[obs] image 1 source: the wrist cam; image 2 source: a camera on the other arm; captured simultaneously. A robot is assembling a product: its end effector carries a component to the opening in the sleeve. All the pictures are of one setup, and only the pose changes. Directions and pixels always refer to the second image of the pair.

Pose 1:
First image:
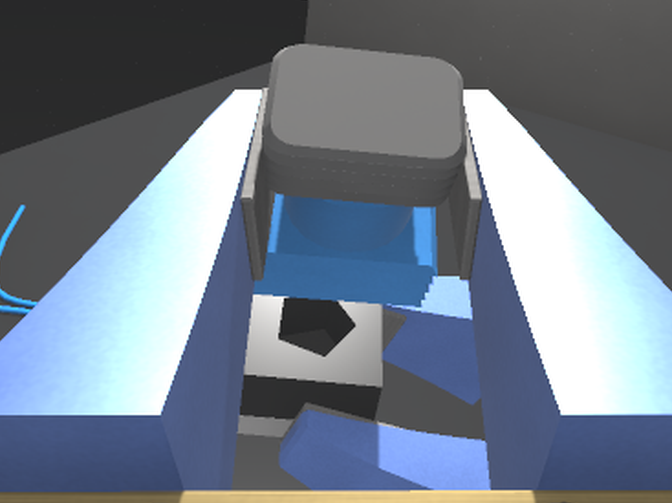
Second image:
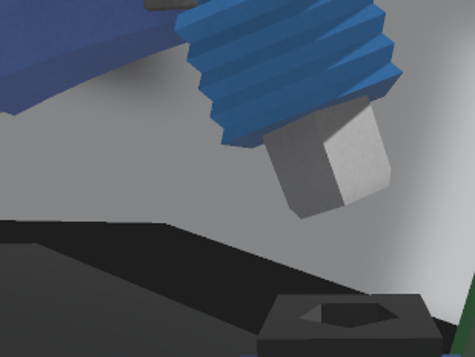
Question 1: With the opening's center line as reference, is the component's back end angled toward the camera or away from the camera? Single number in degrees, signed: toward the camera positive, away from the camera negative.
0
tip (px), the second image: (344, 201)
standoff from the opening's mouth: 21.7 mm

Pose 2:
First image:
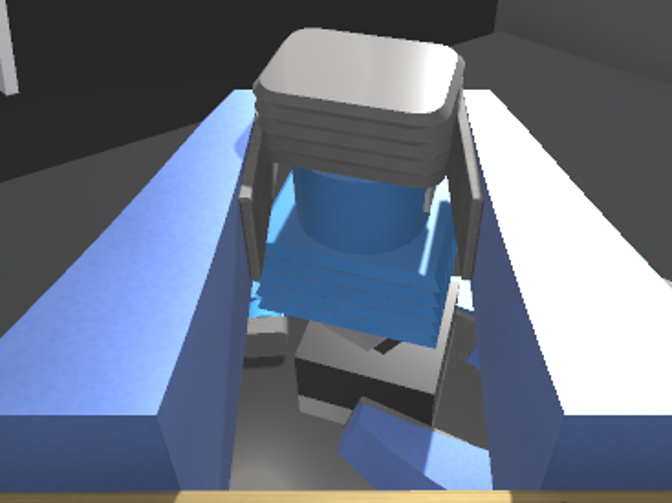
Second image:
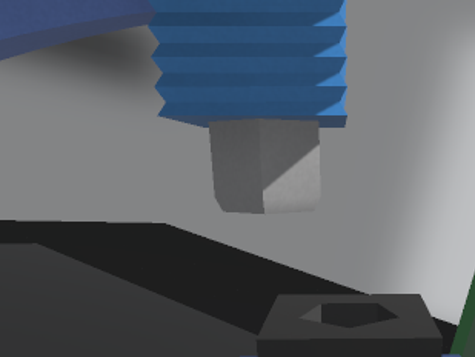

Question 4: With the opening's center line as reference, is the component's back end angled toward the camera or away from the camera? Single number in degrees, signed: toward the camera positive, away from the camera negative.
-1
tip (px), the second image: (270, 210)
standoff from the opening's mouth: 20.1 mm
